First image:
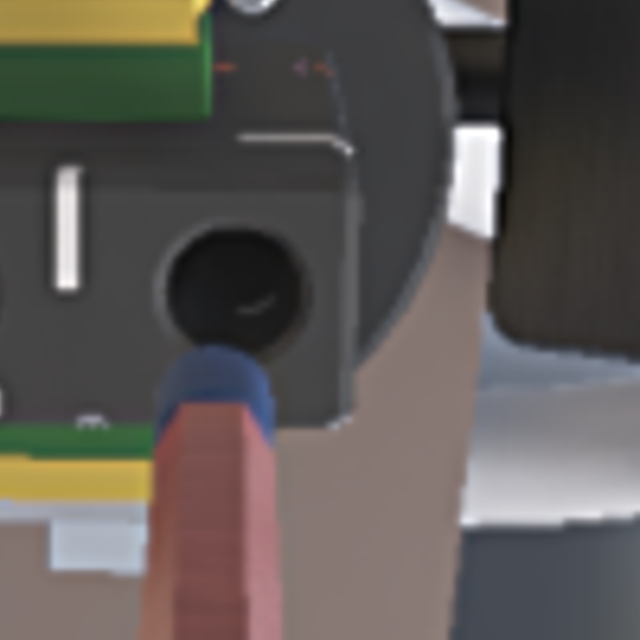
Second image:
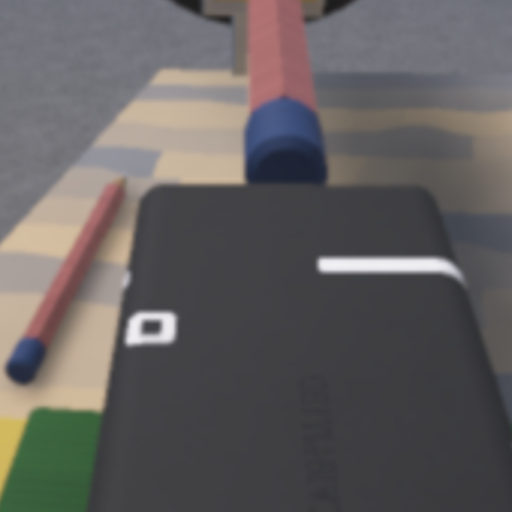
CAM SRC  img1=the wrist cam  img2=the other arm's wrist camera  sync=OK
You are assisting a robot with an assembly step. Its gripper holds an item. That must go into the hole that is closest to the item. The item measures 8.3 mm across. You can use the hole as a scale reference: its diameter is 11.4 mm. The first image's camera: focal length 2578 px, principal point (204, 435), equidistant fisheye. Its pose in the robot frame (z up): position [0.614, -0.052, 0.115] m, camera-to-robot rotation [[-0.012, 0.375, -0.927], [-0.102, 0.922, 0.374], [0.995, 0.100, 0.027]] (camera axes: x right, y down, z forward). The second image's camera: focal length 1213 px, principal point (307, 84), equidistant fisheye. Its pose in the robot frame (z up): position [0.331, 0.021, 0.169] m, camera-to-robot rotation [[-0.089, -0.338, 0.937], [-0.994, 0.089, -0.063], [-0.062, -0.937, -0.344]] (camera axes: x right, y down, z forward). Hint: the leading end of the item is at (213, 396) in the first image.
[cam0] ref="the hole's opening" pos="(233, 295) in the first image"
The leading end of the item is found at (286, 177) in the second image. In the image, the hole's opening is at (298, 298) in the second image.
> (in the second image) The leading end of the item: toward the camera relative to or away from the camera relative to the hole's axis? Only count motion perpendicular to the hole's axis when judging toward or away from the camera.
Away
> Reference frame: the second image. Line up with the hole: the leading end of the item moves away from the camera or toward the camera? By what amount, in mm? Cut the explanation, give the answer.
Toward, 1.5 mm
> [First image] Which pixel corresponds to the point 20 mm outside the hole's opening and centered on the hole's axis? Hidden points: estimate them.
(234, 370)
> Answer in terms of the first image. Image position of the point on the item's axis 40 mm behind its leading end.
(210, 615)
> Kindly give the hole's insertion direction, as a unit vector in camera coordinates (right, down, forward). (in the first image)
[0.01, -0.34, 0.94]
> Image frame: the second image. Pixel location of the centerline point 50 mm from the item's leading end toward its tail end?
(275, 25)
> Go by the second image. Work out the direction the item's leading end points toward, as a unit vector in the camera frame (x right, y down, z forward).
[0.05, 0.34, -0.94]
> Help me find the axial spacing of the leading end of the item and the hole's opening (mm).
26.0 mm
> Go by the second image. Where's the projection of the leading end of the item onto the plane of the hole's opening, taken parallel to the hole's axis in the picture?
(297, 315)
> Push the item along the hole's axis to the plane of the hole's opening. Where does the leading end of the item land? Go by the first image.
(215, 294)
